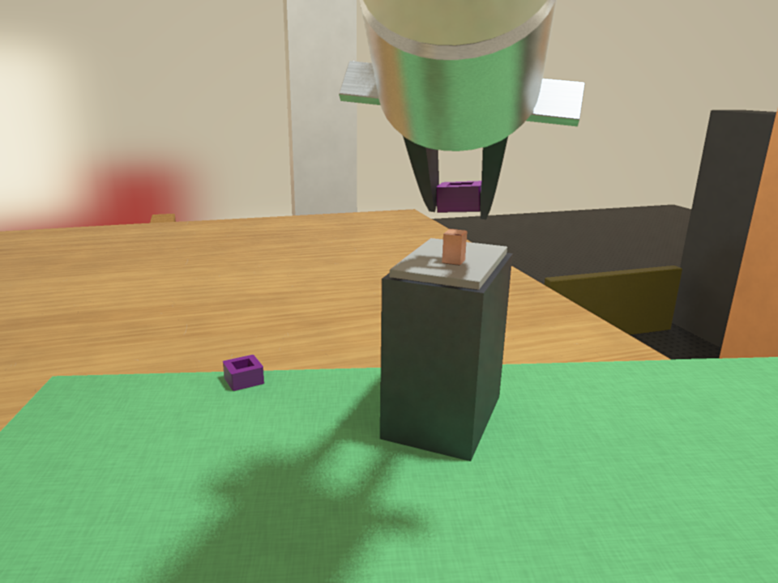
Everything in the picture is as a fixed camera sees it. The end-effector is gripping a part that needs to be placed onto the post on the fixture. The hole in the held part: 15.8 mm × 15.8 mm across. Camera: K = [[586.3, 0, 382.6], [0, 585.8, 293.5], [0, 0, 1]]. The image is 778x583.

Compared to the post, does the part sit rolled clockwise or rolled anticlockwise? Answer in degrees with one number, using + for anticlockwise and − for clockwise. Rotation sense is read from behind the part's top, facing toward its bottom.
8
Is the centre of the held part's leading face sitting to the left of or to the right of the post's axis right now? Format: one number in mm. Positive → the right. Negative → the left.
2.9
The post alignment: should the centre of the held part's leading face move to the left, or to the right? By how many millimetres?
left, 2.9 mm
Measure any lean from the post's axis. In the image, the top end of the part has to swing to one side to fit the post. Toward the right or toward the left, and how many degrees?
Toward the right, 5°
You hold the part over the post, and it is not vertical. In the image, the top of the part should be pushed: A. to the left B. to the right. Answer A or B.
B
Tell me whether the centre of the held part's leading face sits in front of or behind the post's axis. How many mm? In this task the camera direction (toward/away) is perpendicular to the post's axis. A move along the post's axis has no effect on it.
Can't tell exactly from this view: probably between 9.0 mm in front and 3.0 mm behind. I'd look again from closer, or from another side.
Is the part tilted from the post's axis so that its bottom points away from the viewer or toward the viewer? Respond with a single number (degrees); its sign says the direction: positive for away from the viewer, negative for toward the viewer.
-3
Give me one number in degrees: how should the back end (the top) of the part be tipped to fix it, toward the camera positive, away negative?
+3°
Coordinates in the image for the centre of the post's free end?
(455, 231)
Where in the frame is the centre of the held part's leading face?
(461, 209)
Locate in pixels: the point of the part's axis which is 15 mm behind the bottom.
(460, 185)
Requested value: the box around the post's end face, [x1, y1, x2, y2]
[444, 228, 465, 234]
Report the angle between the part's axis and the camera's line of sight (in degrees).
81 degrees
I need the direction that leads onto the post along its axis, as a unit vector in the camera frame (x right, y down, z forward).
[-0.01, 0.94, 0.34]
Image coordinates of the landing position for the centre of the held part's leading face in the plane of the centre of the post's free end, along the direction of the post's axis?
(459, 233)
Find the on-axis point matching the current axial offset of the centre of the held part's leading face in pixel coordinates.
(456, 207)
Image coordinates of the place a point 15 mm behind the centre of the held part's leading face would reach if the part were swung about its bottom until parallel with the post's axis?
(462, 186)
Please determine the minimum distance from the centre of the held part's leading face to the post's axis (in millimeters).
4.6 mm
